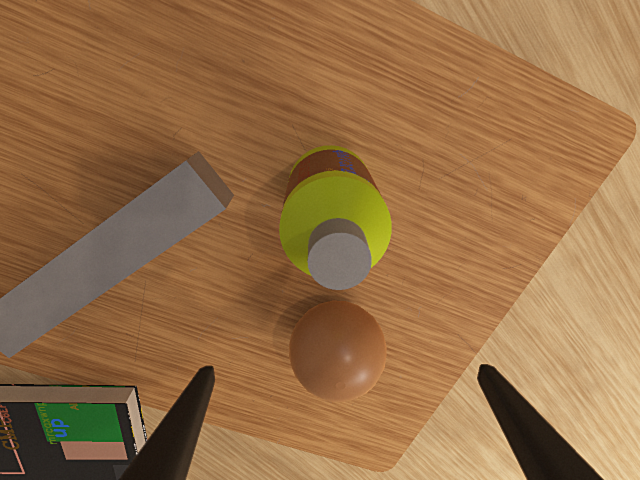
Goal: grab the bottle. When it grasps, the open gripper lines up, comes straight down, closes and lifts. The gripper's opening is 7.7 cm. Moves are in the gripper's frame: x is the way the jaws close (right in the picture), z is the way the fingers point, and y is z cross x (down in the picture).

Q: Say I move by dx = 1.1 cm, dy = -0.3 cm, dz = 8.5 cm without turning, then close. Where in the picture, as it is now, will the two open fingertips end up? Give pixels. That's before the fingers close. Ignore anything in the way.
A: (275, 242) and (434, 242)

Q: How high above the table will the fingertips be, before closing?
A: 9.6 cm

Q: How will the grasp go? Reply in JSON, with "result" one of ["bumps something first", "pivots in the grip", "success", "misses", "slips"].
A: {"result": "success"}

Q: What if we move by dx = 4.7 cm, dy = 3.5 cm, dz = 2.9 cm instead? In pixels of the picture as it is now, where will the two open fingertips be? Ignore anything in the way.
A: (360, 391) and (553, 389)

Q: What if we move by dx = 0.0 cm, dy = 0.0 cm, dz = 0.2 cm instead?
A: (216, 368) and (475, 367)

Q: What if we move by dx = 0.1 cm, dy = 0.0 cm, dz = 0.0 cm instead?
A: (217, 373) and (481, 372)
